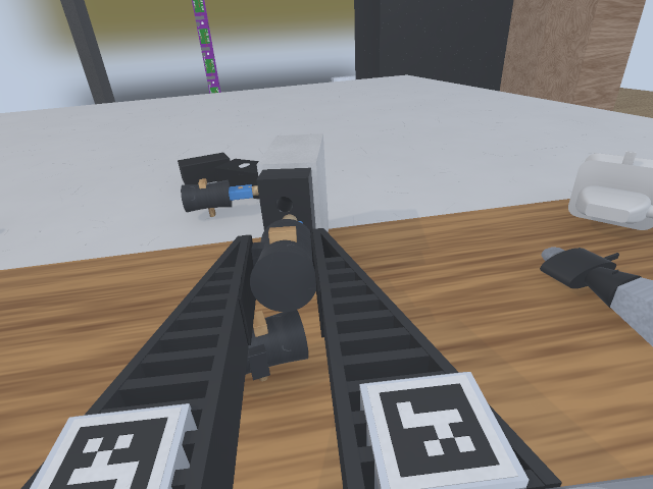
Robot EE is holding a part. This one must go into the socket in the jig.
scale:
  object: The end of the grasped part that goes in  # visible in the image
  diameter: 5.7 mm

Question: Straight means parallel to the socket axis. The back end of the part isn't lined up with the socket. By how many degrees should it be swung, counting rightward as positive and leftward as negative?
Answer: -3°
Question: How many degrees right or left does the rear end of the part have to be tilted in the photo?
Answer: 3° left.
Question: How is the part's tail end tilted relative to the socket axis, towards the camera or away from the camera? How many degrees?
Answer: towards, 10°
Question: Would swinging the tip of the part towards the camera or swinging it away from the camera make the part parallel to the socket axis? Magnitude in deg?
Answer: towards, 10°
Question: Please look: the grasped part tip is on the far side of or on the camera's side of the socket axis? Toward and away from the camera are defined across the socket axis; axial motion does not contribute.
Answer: far side
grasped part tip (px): (289, 221)
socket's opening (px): (284, 204)
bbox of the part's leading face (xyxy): [281, 214, 297, 229]
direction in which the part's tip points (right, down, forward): [-0.06, -0.36, 0.93]
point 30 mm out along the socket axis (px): (270, 244)
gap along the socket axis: 6.8 mm
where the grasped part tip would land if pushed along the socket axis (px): (292, 213)
